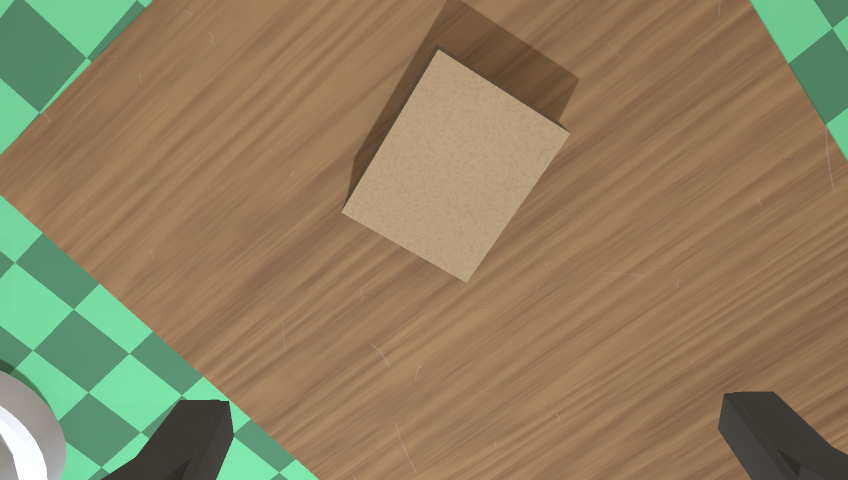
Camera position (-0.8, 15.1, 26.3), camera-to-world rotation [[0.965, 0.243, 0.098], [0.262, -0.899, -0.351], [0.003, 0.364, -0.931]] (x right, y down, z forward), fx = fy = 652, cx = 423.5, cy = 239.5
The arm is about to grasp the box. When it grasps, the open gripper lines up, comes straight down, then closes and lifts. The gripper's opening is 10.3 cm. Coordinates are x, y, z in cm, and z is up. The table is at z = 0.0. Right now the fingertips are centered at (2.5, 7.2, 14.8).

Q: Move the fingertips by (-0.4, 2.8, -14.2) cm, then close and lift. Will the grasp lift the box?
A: Yes.

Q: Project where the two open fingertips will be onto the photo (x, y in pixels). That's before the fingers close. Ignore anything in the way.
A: (330, 138) and (588, 134)
